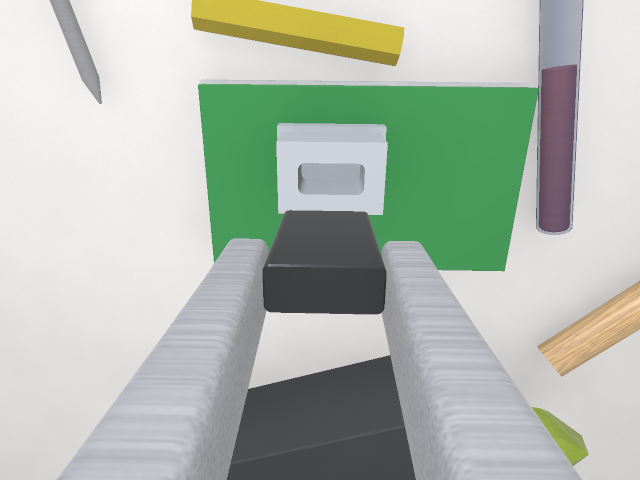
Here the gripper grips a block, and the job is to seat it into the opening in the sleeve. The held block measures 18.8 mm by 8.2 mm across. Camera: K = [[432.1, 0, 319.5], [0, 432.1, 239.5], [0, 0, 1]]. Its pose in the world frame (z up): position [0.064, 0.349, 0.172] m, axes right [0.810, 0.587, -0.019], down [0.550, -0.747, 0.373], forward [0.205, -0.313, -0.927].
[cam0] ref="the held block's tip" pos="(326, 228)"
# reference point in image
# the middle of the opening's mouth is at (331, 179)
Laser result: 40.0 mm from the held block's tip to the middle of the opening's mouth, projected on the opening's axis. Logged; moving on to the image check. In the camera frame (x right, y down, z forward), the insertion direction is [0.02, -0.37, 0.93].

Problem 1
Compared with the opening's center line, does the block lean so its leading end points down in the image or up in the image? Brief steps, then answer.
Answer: Leading end at (326, 228)
30 mm back along its center line: (324, 284)
If it were straight, that would be at (325, 294)
The difference has a component of 9.6 px up in the image
At about 5.6 px/mm, that's 9.6 / 5.6 = 1.7 mm
Its rear end leans asin(1.7 / 30) = 3° that way, so its leading end points down in the image
Answer: Down
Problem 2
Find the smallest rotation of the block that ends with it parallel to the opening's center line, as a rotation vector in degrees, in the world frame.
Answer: [3, 2, 0]
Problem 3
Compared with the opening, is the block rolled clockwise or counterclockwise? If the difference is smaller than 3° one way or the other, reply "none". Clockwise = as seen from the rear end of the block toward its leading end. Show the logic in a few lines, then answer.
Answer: Across its leading end, its midline runs from (284, 227) to (368, 228)
Matched to the opening, that would run from (284, 227) to (368, 228)
So it's rolled about 0°
Answer: none
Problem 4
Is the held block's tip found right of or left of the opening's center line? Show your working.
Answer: Leading end at (326, 228), opening at (331, 179)
Gap along the axis ≈ 40.0 mm
Pushed straight in, it lands at (326, 183)
Its miss has a component of 4.3 px left
Scale that way ≈ 3.24 px/mm
Offset = 4.3 / 3.24 = 1.3 mm
Answer: Left
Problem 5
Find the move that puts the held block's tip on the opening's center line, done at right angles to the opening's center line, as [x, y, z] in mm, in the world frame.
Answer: [0.4, 1.8, 0.0]
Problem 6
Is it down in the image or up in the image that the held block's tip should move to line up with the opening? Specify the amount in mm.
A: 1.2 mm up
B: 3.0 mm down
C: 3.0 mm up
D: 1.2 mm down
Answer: A
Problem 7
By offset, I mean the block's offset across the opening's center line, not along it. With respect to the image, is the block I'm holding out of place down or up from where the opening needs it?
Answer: down
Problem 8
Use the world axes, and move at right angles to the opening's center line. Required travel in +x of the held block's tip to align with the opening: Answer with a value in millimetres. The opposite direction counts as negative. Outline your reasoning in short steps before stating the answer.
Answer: Move right ≈ 1.3 mm, along [0.81, 0.59, 0.00]
Move down in the image ≈ -1.2 mm, along [0.59, -0.81, 0.00]
x: 1.3 × 0.81 + -1.2 × 0.59 = 0.3 mm
Answer: 0.3
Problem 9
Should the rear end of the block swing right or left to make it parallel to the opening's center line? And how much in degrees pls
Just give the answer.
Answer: 0°
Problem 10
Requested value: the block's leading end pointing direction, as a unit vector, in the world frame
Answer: [0.04, -0.04, -1.00]
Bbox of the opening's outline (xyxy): [297, 162, 365, 195]
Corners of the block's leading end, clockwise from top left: (283, 209), (369, 211), (367, 246), (284, 244)
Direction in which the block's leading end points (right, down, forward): [0.02, -0.32, 0.95]
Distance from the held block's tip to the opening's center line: 1.8 mm
